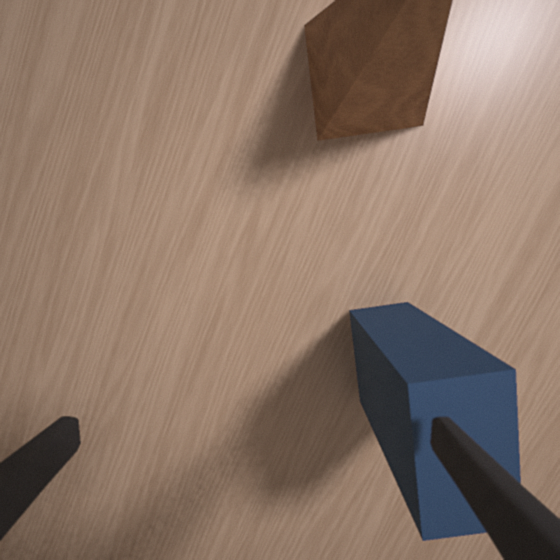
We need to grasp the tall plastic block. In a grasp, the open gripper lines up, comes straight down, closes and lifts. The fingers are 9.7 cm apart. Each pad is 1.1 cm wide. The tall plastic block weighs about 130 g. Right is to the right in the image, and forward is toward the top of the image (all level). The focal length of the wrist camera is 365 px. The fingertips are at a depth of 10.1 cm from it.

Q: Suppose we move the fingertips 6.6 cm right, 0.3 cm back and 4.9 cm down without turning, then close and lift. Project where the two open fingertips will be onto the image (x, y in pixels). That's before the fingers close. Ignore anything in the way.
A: [304, 368] and [539, 369]

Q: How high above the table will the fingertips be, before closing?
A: 4.5 cm

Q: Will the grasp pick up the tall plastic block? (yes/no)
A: yes
